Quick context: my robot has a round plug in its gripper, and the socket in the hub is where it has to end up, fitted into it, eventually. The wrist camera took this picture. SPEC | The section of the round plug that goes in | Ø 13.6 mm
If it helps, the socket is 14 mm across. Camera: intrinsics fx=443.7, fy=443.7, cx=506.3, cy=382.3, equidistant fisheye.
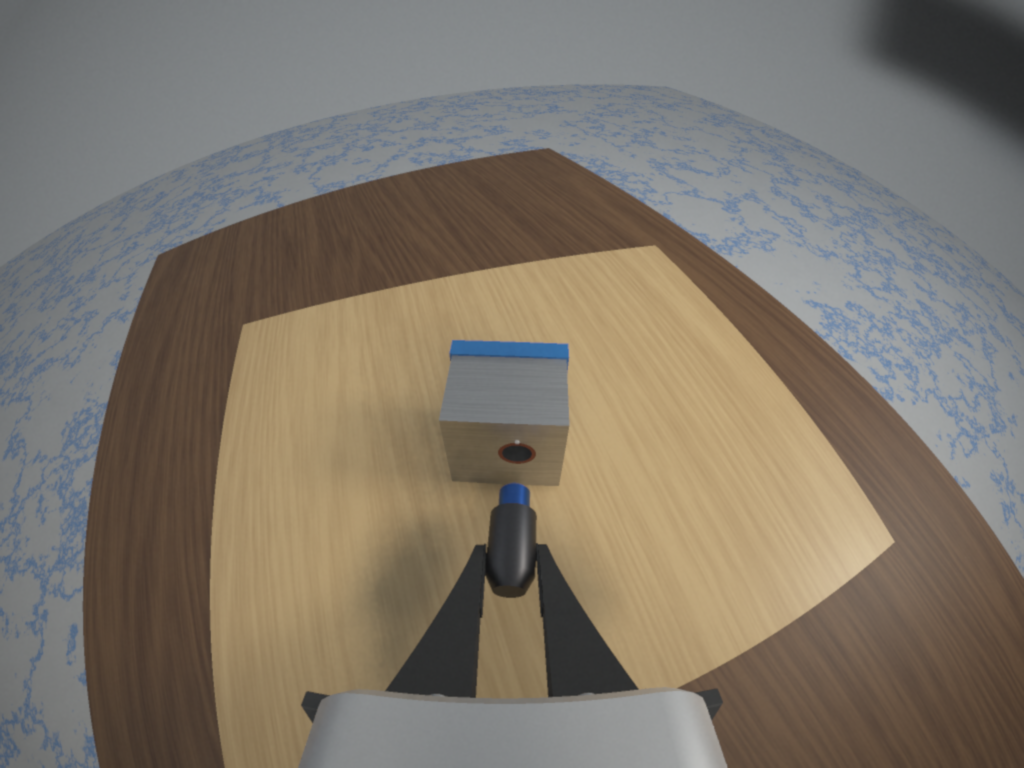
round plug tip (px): (515, 489)
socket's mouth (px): (516, 453)
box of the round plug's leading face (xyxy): [504, 482, 525, 495]
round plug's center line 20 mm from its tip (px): (512, 527)
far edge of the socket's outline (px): (516, 461)
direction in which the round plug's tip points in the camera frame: [0.06, -0.65, 0.76]
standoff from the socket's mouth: 19 mm

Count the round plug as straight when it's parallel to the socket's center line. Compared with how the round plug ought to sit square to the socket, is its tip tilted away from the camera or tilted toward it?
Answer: Away from the camera

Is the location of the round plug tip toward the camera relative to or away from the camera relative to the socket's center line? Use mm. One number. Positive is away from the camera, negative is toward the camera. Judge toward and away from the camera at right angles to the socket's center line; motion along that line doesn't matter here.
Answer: 0
